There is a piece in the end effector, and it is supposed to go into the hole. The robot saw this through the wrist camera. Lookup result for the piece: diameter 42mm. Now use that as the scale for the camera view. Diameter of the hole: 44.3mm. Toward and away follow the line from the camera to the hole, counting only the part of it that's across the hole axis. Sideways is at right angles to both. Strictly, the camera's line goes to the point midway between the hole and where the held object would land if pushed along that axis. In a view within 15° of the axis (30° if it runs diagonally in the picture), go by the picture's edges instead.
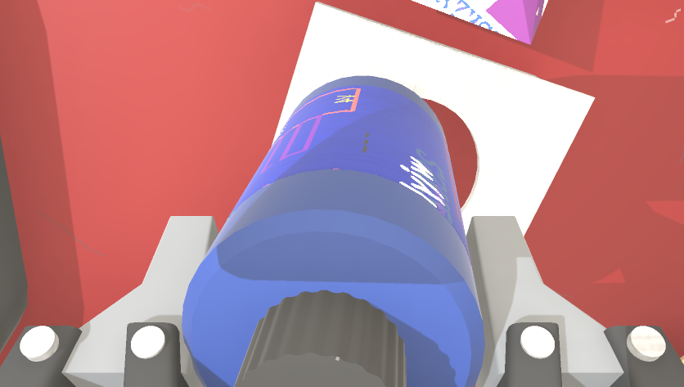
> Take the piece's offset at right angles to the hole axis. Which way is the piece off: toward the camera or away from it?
Toward the camera, 13 mm.

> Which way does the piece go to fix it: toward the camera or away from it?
Away from the camera, 13 mm.

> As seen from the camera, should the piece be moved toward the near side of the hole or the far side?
far

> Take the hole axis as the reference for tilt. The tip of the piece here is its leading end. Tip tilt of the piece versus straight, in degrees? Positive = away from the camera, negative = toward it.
+6.1°

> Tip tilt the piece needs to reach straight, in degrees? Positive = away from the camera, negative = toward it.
-6.1°

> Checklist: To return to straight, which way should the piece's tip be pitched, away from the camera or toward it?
The tip should be pitched 6.1° toward the camera.

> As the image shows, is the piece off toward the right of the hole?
No

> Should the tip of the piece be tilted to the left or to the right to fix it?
The tip should be tilted to the left.

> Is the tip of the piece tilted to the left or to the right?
The tip is tilted to the right.
